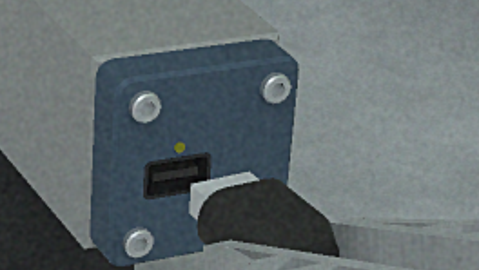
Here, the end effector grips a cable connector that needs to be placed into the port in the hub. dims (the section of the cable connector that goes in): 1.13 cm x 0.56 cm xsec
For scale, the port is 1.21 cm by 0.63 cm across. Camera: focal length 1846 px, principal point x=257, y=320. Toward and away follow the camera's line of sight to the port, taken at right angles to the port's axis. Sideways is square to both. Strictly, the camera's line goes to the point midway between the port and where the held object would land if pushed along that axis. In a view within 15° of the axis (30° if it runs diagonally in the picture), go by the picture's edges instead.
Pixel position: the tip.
x=218, y=191
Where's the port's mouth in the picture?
x=177, y=176
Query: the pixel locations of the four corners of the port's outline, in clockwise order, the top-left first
x=148, y=165, x=207, y=155, x=205, y=186, x=146, y=196
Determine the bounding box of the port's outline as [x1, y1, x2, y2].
[146, 155, 207, 196]
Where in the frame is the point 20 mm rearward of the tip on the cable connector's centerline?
x=283, y=246
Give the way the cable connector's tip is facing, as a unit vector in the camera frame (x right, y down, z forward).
[-0.52, -0.48, 0.70]
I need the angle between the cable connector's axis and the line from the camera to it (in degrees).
42°
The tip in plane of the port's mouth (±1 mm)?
no
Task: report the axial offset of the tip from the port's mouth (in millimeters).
31.3 mm
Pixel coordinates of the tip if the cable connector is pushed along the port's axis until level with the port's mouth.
x=140, y=114
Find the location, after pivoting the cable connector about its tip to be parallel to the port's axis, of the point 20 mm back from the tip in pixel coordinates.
x=275, y=248
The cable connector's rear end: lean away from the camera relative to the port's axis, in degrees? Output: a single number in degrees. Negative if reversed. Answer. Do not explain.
3
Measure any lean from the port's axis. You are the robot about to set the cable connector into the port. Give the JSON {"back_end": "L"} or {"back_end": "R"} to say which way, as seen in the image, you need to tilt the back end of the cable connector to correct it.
{"back_end": "L"}
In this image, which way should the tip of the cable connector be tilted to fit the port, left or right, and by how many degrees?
Right, 3 degrees
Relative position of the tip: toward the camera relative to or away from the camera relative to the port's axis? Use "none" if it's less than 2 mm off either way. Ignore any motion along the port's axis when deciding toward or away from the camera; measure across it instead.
toward
